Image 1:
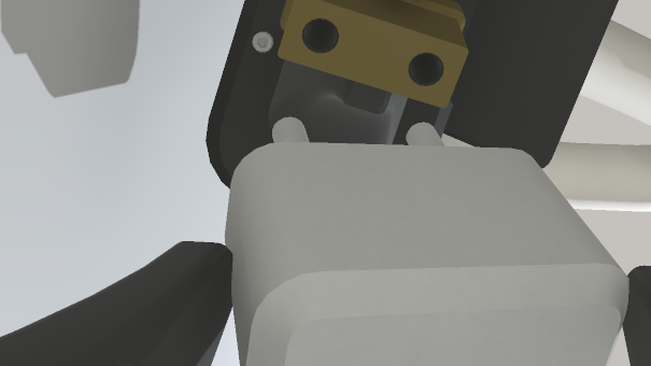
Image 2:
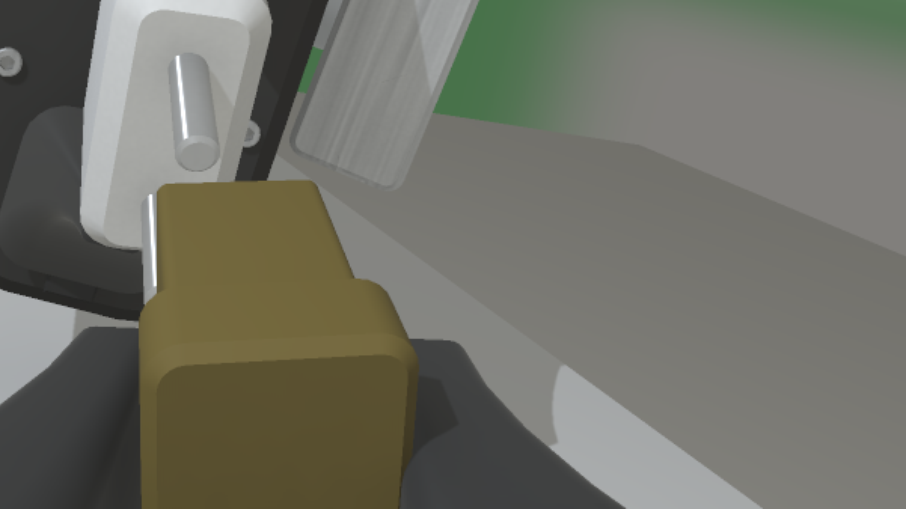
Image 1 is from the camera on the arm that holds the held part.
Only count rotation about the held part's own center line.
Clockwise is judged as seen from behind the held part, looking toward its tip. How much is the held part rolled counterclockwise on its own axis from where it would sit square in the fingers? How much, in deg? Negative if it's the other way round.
-10

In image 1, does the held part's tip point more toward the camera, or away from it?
Away

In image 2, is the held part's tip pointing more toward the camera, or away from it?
Toward

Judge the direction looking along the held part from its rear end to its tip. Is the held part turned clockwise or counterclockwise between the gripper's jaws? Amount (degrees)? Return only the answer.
10° clockwise
